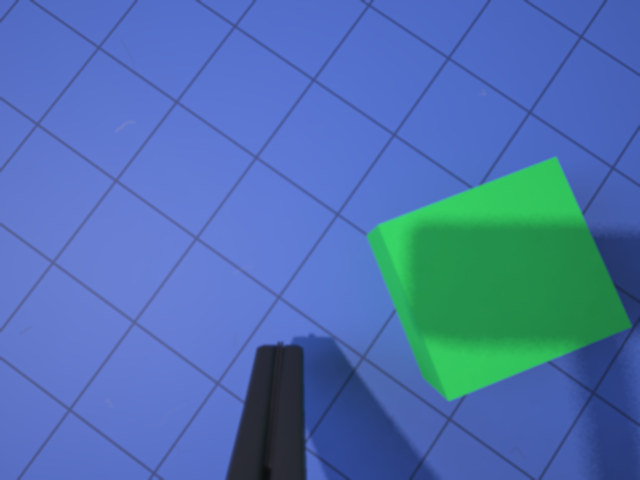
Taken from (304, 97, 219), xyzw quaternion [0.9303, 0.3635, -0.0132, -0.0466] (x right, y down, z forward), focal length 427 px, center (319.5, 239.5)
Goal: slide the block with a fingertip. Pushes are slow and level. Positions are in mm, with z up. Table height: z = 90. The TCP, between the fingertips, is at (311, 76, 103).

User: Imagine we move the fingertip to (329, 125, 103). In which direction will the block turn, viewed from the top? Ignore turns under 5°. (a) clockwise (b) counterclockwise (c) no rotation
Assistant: a
